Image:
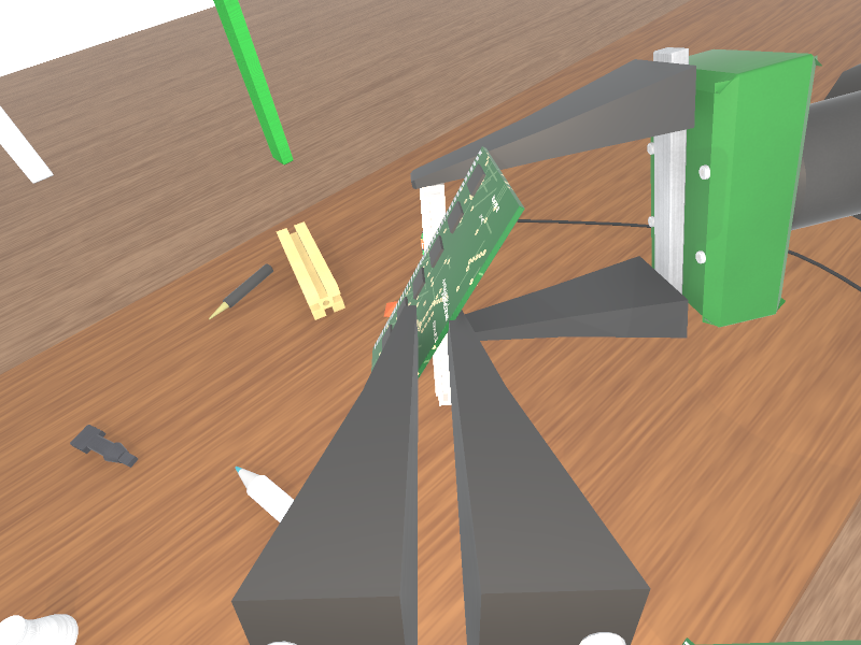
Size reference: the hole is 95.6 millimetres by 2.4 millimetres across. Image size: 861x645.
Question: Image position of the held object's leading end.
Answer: x=422, y=259
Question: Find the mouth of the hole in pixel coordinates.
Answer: x=440, y=314
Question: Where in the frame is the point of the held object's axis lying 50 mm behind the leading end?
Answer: x=431, y=331
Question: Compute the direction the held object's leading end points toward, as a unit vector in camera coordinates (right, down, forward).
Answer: [-0.06, -0.55, 0.83]
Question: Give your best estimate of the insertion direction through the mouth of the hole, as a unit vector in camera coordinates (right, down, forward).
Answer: [-0.01, -0.51, 0.86]
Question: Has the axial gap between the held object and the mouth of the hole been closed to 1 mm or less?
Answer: Yes
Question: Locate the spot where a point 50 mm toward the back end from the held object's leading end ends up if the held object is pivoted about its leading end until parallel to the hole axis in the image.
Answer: x=422, y=326
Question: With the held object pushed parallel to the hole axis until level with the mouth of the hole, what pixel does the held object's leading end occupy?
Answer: x=422, y=258
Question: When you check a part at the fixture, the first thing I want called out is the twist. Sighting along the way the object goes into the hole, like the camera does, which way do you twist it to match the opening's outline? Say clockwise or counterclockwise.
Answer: counterclockwise
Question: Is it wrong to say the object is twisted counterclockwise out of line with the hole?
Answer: Yes
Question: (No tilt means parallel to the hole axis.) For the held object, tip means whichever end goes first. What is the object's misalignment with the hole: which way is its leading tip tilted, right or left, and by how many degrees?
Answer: Left, 3 degrees
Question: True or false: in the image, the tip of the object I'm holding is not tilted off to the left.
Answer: False
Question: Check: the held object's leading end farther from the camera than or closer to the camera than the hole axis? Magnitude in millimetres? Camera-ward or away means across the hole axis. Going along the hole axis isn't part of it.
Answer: Closer, 25.3 mm
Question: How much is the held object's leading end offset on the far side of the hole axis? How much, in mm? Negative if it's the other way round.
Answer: -25.3
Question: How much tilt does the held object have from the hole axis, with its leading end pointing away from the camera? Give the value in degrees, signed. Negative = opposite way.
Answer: -2
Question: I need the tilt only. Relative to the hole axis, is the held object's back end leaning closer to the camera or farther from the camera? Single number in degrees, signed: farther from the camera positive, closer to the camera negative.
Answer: 2
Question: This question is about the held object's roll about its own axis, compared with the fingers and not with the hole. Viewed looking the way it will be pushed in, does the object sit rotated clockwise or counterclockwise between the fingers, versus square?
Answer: clockwise
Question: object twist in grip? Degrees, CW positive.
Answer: +29°
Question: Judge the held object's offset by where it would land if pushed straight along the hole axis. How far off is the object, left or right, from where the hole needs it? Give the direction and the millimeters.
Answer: 6.4 mm left
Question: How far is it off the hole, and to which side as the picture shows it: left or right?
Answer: 6.4 mm to the left
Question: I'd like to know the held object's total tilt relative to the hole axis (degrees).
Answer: 4°
